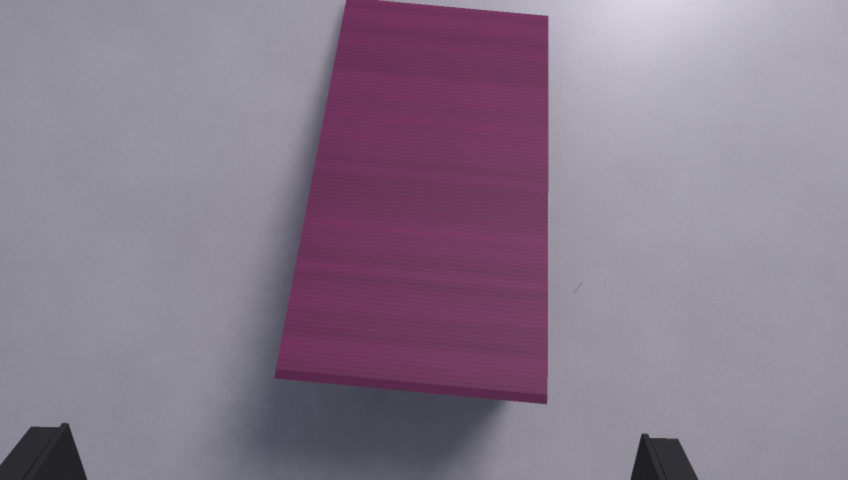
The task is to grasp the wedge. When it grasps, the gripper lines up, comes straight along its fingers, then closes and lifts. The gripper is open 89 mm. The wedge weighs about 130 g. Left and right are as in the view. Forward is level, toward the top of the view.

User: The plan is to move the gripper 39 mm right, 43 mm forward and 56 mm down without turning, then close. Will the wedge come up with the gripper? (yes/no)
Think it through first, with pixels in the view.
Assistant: Open fingertips: (358, 238) and (708, 244)
Their height above the table: 20 mm
Way in: a finger hits the wedge at (344, 328).
Answer: no
